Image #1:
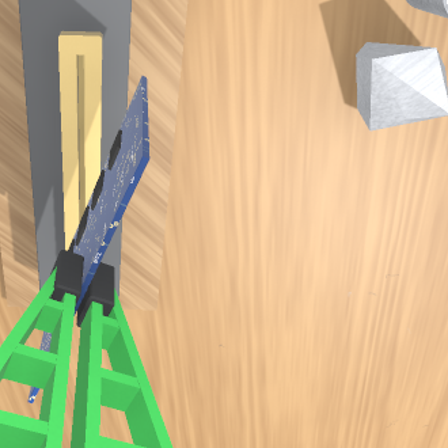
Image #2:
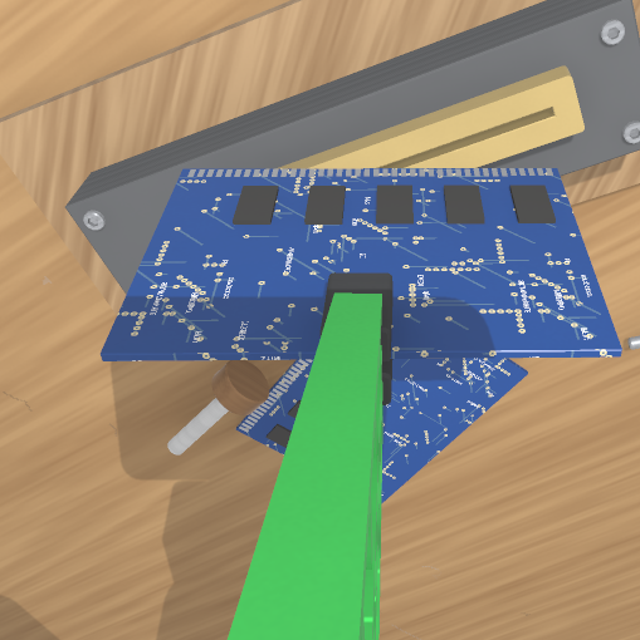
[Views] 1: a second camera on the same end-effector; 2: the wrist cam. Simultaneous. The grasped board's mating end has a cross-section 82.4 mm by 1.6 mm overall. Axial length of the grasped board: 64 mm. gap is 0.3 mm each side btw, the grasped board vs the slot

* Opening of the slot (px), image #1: (81, 177)
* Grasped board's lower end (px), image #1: (95, 190)
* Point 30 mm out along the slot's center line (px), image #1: (76, 216)
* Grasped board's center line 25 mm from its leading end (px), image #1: (89, 226)
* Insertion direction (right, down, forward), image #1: [0.00, -0.60, 0.80]
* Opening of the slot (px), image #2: (382, 171)
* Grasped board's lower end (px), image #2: (371, 171)
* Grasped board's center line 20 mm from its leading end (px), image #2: (369, 216)
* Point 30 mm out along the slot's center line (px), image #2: (378, 233)
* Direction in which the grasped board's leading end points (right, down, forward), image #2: [-0.02, -0.62, 0.78]
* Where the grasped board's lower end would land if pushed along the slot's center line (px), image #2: (373, 151)
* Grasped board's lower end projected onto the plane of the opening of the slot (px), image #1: (96, 177)
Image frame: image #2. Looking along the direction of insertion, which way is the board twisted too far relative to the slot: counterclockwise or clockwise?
clockwise
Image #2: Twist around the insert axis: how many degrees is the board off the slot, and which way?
21°, clockwise
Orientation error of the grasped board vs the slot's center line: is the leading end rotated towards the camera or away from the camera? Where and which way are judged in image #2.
Towards
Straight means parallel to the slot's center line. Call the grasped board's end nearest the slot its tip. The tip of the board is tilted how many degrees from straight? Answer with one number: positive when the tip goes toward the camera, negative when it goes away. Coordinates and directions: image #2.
+2°
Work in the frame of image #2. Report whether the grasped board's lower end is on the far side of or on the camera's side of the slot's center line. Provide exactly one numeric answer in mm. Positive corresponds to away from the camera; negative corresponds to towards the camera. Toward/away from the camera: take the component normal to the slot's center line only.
-4.8
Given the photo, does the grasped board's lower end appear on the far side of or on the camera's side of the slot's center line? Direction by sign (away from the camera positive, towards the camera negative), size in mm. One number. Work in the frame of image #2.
-4.8
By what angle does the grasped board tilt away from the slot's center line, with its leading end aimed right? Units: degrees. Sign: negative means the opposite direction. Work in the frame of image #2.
-1
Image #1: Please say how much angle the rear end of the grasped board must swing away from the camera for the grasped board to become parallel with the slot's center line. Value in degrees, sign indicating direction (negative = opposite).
-1
